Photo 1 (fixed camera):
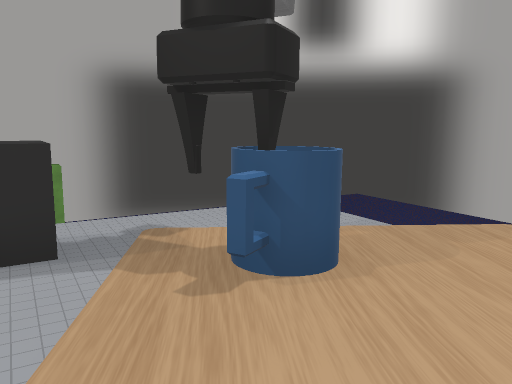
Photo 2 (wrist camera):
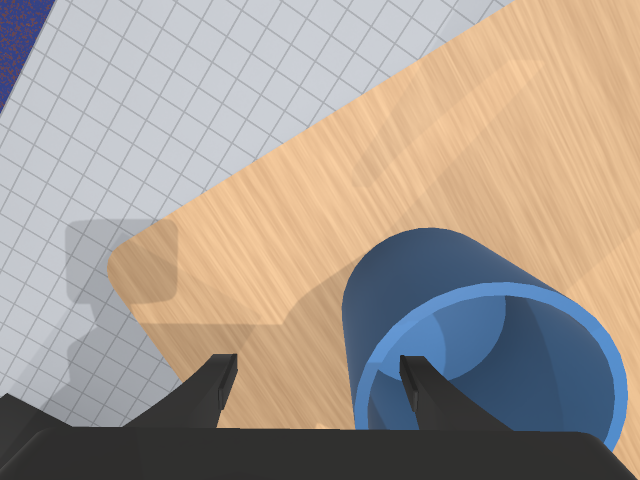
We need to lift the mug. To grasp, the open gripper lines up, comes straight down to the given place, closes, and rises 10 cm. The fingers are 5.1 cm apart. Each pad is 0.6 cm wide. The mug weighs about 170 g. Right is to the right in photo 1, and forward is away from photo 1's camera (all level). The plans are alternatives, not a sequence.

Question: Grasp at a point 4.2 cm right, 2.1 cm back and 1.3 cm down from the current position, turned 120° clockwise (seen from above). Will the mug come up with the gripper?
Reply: No.

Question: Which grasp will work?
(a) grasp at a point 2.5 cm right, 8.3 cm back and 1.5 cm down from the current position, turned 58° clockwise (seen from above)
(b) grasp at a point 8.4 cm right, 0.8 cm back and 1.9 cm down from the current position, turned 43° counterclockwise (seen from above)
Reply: (b)

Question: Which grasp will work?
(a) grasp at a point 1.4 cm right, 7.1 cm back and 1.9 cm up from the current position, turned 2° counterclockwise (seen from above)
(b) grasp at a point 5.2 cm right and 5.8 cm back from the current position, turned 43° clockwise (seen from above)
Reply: (b)
